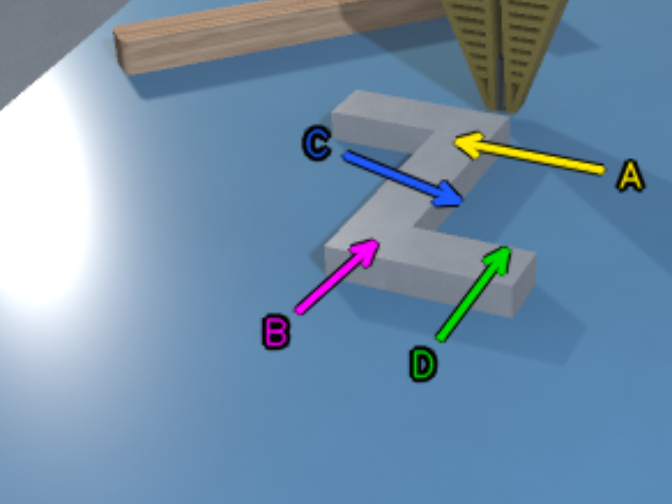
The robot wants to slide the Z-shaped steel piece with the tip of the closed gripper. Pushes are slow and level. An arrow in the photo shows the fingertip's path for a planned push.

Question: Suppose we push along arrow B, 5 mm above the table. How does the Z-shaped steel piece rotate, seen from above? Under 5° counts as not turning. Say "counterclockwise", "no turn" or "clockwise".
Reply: no turn
